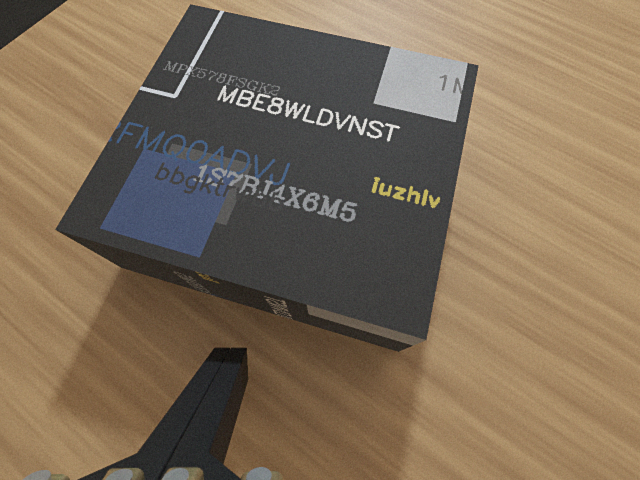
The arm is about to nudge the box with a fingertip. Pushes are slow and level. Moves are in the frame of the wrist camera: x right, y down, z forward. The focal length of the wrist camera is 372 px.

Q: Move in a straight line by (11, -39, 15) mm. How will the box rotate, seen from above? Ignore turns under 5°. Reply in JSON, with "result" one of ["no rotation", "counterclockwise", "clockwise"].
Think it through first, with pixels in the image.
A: The push goes from (231, 364) to (269, 251).
In the image, it goes mostly up.
The center of mass is at (290, 171). Projected to the push's height, it's at (292, 182).
The push's line passes through the center of mass.
Pushing up, through the center of mass, slides it with almost no turn.
Answer: {"result": "no rotation"}
